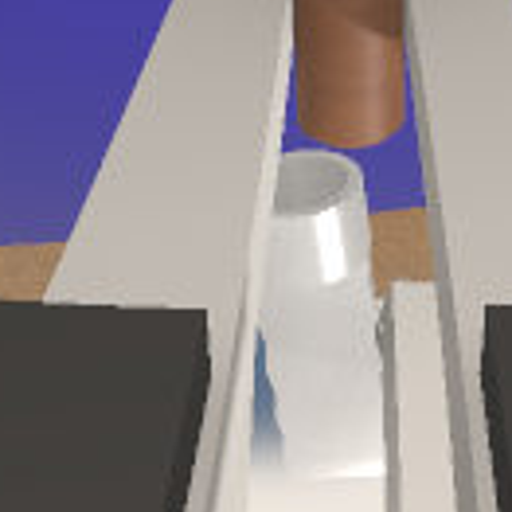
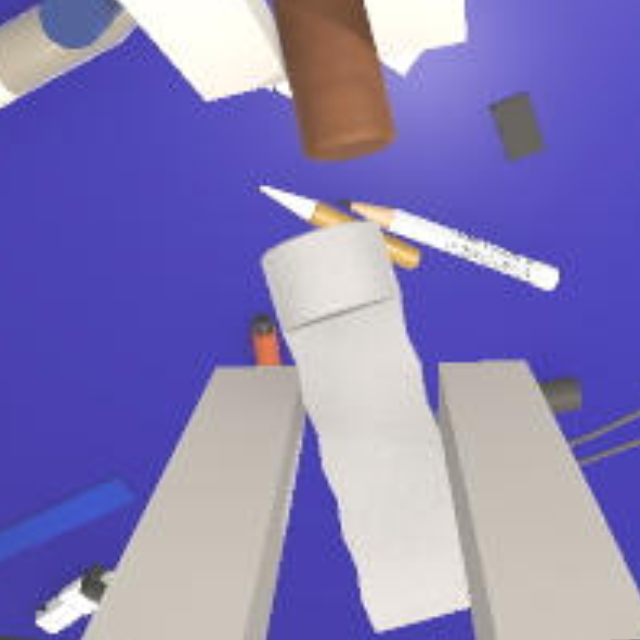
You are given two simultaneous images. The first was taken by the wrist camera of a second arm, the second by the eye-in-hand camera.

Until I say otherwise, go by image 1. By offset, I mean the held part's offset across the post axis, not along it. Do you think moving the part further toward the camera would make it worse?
No
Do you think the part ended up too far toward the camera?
No
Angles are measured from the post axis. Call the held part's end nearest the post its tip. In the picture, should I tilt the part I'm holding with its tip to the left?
No
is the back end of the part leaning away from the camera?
no
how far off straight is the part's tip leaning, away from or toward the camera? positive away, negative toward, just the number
+4°
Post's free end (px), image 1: [350, 123]
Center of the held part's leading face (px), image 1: [296, 182]
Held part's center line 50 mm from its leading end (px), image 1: [337, 433]
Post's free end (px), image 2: [351, 151]
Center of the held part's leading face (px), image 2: [319, 241]
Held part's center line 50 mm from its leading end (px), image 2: [416, 564]
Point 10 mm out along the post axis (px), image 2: [365, 217]
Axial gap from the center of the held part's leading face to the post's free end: 11.7 mm
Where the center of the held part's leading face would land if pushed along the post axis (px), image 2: [304, 166]
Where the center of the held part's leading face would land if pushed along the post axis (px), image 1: [293, 111]
